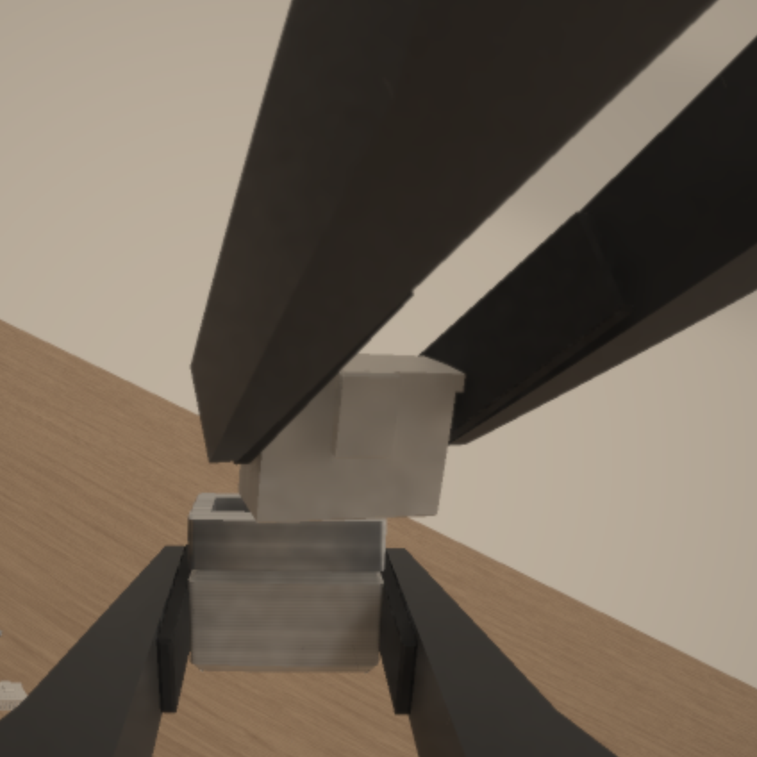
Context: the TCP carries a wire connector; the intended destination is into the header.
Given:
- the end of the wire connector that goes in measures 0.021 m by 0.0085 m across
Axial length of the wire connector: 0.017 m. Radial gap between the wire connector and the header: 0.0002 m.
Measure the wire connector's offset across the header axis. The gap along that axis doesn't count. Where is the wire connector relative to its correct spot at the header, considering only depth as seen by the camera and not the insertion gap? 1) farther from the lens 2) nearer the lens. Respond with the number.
2
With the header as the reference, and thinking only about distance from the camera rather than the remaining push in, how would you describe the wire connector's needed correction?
Further from the camera
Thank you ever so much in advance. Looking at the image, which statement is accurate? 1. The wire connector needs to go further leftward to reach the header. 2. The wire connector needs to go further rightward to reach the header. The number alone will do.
1
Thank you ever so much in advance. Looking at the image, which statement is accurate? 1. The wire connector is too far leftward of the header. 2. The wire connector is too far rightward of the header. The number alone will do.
2
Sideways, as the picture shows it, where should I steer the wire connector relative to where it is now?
Further left
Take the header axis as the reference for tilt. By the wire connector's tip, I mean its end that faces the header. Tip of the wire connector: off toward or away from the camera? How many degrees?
Away, 8°
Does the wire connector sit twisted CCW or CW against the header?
It sits twisted 16° CCW.
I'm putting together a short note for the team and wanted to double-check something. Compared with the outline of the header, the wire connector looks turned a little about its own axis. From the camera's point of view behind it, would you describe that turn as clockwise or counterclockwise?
Counterclockwise
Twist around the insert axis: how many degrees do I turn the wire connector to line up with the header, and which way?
16°, clockwise
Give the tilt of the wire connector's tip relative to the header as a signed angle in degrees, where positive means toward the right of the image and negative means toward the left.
-4°
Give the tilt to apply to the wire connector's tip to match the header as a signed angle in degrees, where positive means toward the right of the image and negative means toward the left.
+4°
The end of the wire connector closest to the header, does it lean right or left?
It leans left.
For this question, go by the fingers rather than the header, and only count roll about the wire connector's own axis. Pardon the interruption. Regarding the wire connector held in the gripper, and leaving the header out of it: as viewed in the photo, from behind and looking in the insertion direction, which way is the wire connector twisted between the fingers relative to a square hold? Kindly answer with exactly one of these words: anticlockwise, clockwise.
clockwise
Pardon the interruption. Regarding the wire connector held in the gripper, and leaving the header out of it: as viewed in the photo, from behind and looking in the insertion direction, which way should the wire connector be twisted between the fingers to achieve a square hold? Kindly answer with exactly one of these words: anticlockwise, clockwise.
anticlockwise
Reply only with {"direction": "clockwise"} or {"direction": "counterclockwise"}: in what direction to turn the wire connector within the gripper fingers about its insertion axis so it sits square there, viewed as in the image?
{"direction": "counterclockwise"}
